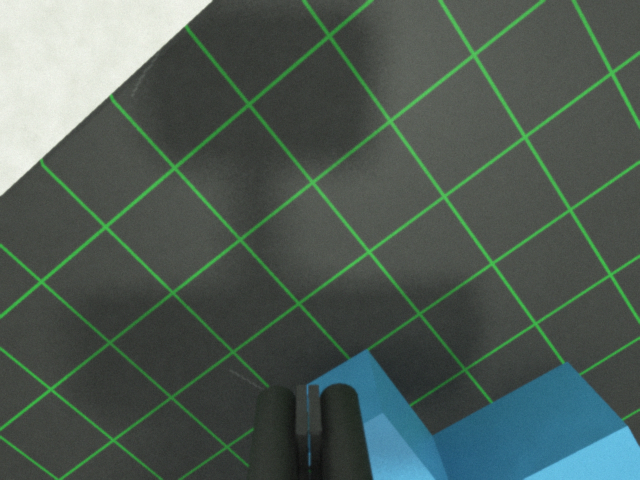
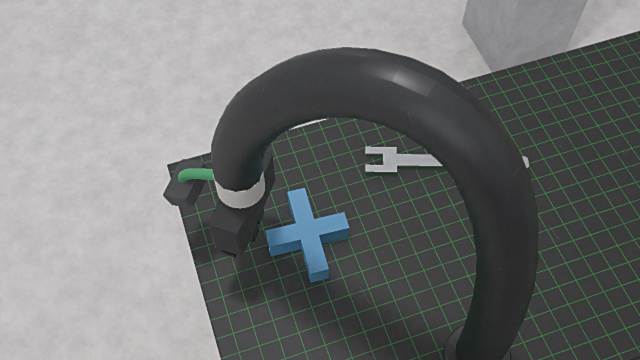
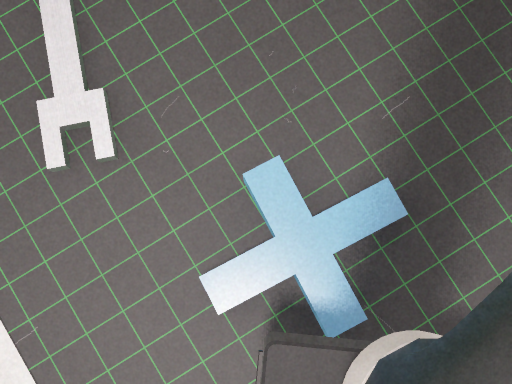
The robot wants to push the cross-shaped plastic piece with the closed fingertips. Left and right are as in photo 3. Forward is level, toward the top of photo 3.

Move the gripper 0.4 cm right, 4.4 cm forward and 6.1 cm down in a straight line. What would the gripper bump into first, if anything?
The cross-shaped plastic piece
